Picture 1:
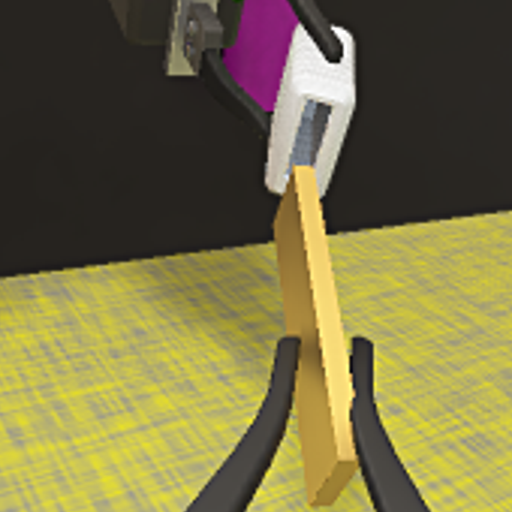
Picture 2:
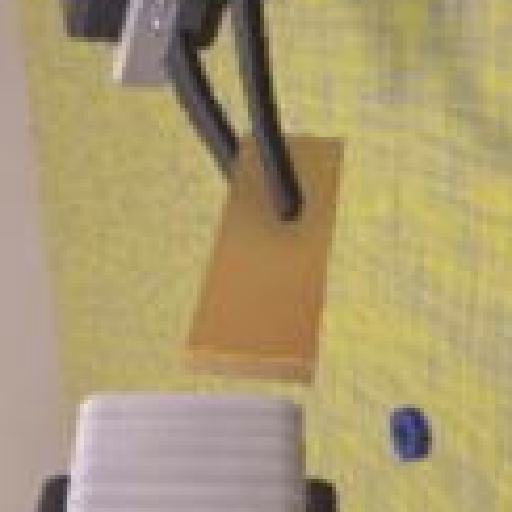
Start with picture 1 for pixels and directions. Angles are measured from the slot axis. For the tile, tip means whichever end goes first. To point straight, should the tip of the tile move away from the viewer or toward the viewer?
away

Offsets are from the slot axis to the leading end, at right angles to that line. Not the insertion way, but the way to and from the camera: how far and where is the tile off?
9.4 mm too far from the camera

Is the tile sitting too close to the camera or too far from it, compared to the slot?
Too far

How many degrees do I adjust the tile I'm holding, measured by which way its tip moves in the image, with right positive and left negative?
9.2°

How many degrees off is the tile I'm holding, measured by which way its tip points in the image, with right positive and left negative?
-9.2°

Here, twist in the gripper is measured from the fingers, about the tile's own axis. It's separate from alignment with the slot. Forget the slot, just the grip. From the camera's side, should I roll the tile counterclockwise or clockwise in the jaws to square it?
counterclockwise

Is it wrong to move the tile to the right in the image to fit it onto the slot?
No
